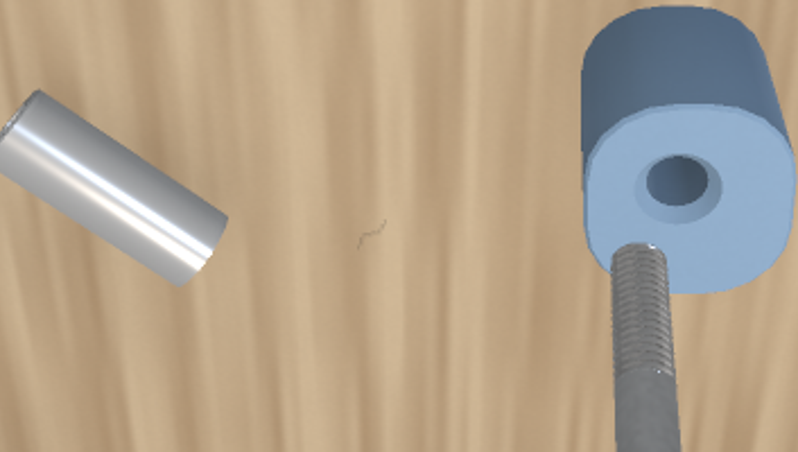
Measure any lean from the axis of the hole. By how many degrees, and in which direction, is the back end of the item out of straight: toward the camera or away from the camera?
5°, away from the camera

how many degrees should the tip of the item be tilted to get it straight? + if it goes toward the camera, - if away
-5°

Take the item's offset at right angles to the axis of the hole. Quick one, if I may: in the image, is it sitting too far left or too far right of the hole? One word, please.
left

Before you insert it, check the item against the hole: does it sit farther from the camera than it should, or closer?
Farther

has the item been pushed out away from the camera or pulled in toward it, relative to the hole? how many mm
pushed out away from the camera, 2.5 mm

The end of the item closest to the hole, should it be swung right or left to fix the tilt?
It should be swung left.

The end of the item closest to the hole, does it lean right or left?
It leans right.
